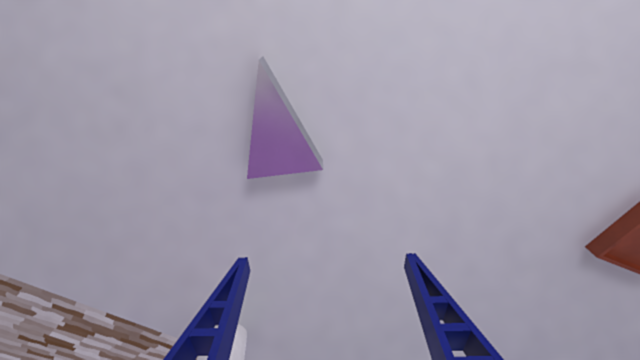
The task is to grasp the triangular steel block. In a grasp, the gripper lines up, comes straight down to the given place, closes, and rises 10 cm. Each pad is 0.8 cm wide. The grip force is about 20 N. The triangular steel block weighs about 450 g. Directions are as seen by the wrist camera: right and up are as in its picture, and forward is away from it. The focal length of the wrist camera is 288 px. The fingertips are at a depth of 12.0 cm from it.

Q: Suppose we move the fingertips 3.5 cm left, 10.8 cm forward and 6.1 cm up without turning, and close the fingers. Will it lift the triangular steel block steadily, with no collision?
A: No

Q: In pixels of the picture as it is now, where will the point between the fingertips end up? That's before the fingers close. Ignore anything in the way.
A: (279, 145)

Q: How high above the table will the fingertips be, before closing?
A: 2.5 cm

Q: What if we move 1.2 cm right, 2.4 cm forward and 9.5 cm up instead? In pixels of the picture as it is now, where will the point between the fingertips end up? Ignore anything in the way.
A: (349, 59)

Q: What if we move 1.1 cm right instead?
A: (353, 262)

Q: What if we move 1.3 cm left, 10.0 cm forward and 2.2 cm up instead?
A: (306, 195)
